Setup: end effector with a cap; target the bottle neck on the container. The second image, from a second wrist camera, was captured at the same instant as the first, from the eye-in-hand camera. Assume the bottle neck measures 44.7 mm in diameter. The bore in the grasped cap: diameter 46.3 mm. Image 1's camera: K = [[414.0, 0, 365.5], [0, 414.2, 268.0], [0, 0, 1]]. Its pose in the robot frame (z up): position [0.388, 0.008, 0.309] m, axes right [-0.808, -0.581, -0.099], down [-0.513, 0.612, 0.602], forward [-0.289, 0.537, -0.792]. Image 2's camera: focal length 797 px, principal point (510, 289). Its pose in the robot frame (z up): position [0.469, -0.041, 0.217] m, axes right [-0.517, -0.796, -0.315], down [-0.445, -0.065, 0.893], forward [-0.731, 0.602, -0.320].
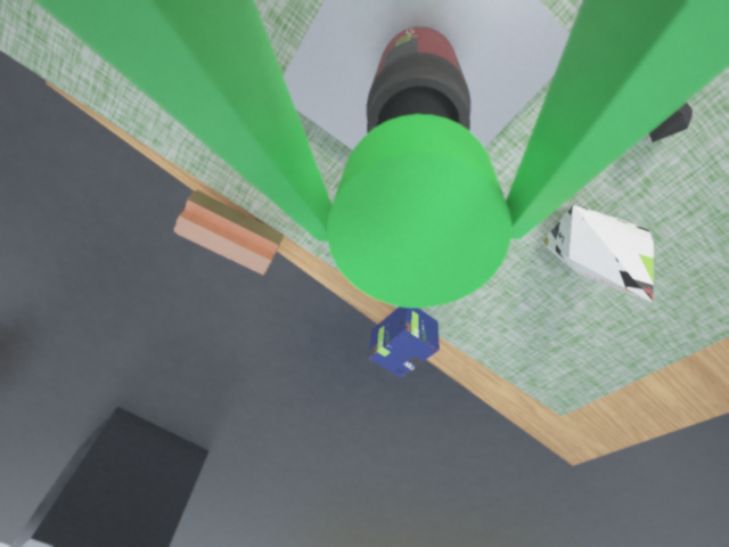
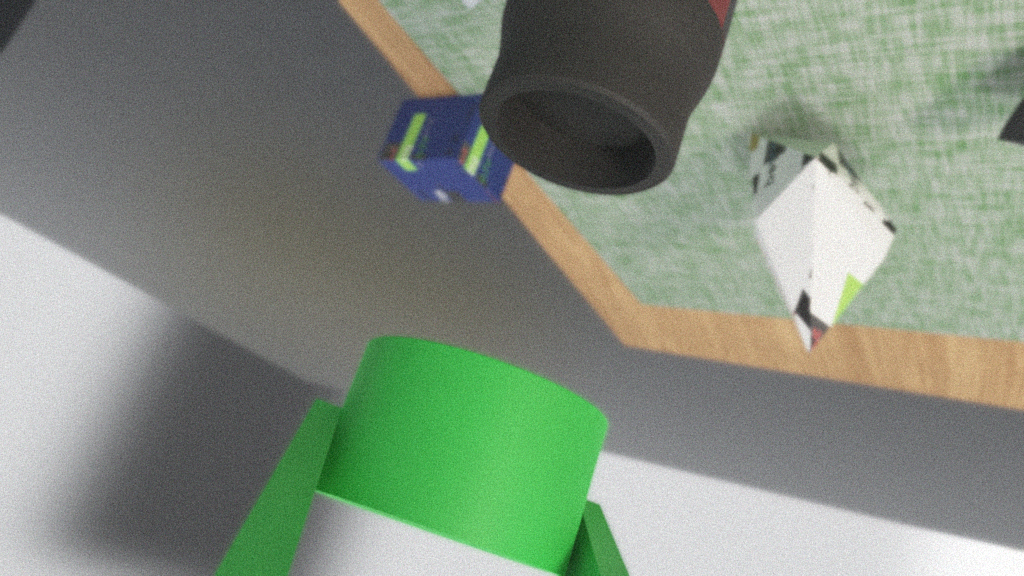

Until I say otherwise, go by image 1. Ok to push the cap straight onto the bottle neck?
Yes. It's lined up and straight, so guide it straight on.
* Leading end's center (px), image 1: (416, 191)
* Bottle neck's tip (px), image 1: (417, 130)
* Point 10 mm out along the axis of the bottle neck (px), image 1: (417, 138)
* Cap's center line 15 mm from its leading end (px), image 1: (416, 214)
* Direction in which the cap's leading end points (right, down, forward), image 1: [0.10, -0.60, 0.79]
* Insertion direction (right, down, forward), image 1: [0.10, -0.60, 0.79]
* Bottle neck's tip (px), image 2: (573, 143)
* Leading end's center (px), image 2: (486, 386)
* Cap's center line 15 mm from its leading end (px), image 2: (461, 460)
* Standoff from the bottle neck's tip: 57 mm
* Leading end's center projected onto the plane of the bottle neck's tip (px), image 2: (571, 143)
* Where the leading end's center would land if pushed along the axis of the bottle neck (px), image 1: (416, 131)
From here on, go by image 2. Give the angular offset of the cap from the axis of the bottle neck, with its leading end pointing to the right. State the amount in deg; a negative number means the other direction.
0
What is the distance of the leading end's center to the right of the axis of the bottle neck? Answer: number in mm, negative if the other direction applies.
0
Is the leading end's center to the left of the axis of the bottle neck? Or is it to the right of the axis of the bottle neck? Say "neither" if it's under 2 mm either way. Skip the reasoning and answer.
neither
